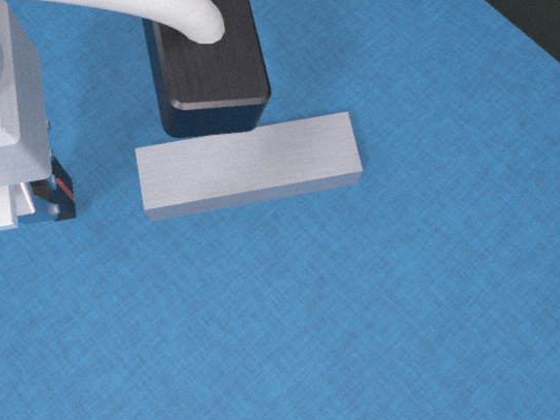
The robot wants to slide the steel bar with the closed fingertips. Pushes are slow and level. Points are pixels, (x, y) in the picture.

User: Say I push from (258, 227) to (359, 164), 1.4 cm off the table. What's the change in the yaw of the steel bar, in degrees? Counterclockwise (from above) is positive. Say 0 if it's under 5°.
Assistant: 12
